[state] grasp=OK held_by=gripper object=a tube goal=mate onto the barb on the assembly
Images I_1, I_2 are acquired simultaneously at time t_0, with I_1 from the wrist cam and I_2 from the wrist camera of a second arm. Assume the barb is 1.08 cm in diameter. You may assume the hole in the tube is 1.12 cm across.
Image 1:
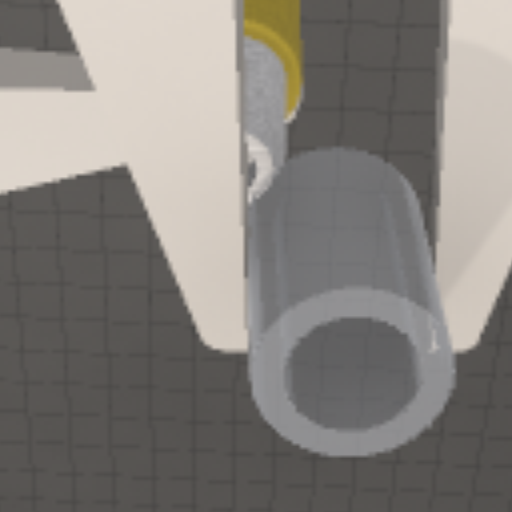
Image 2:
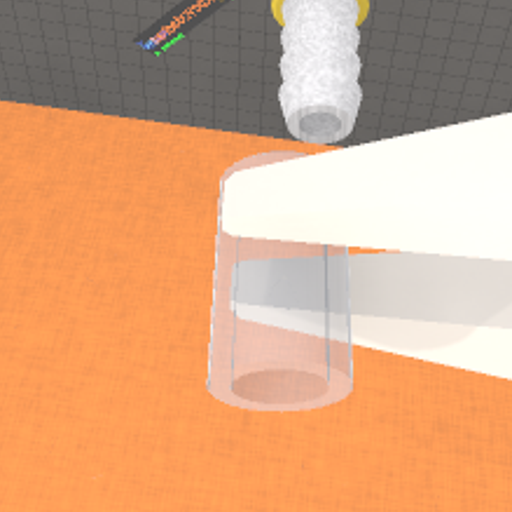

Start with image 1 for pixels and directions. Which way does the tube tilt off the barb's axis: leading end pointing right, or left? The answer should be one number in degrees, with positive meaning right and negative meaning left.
-2.3
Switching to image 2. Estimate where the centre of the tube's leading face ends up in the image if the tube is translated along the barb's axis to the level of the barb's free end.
(283, 167)
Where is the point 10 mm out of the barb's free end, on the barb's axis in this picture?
(320, 195)
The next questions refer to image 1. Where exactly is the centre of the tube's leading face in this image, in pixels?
(333, 225)
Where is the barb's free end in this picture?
(228, 169)
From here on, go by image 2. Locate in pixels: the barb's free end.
(320, 124)
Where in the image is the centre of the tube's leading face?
(283, 183)
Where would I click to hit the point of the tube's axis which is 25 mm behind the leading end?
(280, 382)
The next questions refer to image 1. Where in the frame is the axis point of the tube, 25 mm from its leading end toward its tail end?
(352, 372)
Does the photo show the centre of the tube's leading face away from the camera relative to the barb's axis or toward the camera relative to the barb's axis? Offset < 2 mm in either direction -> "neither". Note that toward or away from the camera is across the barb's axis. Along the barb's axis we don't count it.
Away
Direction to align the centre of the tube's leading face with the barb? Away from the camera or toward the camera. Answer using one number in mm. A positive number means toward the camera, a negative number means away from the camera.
+4.5
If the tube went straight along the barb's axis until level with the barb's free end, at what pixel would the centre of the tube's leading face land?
(333, 213)
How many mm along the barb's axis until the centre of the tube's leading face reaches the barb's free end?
2.4 mm
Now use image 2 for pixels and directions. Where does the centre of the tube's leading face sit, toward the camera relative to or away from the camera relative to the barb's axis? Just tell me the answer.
Away
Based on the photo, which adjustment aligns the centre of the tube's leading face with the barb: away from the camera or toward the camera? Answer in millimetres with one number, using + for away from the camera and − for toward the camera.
-9.8
